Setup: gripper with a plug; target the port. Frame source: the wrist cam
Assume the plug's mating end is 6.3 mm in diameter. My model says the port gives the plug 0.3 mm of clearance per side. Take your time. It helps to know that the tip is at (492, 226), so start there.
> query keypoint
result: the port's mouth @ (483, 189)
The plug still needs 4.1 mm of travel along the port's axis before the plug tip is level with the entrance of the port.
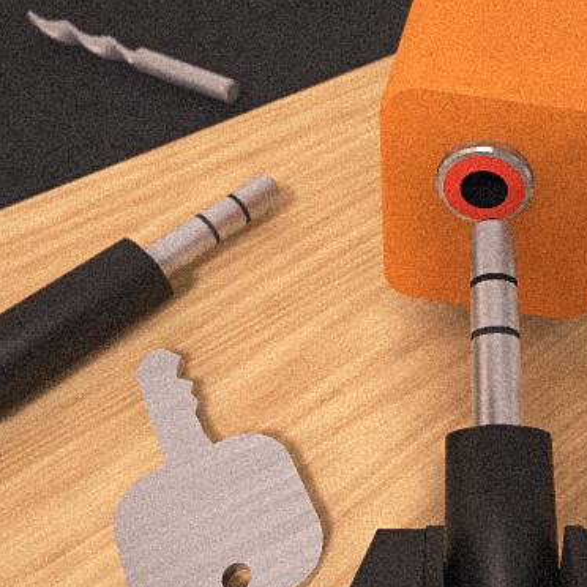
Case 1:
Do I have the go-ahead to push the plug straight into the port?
Not yet. Swing the plug's back end 7° left and 13° towards the camera, pivoting on its tip. Move the plug 1.8 mm left and 2.8 mm towards the camera. Then slide it straight in.
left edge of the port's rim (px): (459, 187)
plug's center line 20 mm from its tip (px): (495, 360)
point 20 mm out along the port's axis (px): (468, 299)
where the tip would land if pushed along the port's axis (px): (494, 206)
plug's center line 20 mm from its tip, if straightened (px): (478, 342)
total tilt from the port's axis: 15°
